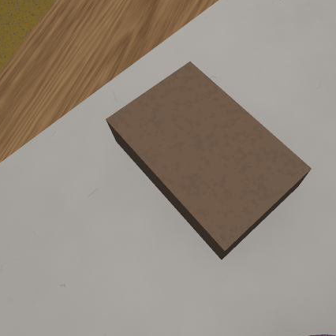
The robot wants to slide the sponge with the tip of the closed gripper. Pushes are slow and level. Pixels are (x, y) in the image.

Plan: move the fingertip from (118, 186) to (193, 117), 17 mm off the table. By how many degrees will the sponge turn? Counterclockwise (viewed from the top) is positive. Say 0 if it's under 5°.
-44
